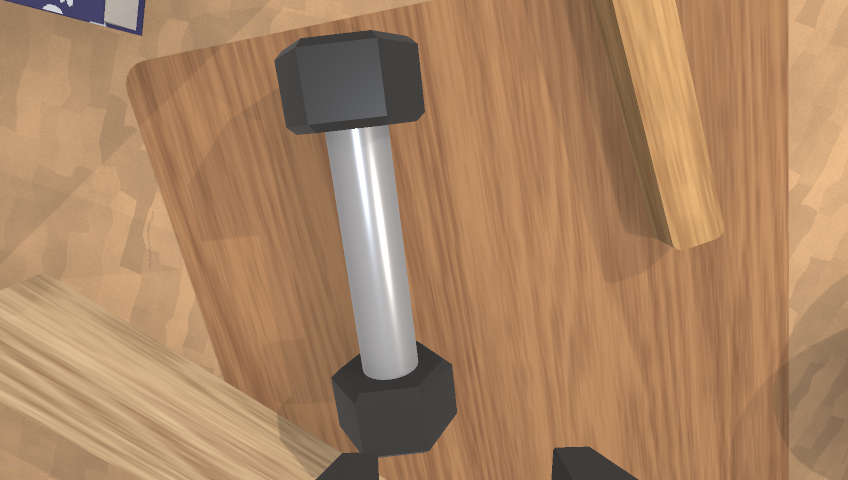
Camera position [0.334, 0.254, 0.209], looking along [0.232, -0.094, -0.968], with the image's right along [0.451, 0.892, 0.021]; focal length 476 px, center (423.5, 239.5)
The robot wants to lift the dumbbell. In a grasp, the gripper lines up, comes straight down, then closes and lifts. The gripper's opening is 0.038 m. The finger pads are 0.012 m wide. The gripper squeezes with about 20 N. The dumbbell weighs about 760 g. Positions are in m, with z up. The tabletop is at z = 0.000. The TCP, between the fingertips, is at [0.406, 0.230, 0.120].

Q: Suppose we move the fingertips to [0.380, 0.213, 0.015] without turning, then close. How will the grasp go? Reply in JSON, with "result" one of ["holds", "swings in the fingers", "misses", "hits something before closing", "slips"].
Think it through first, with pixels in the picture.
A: Open fingertips: [331, 263] and [421, 261]
Their height above the table: 0.015 m
Way in: clear.
The fingers overlap it by 0.020 m from their tips.
Width at the pads: 0.024 m
Once gripped, the pads press on it about 5° from head-on.
Weight: about 760 g
Center of mass: [374, 254], 0.006 m horizontally from the middle of where it's gripped
The pads can hold that.
Answer: {"result": "holds"}
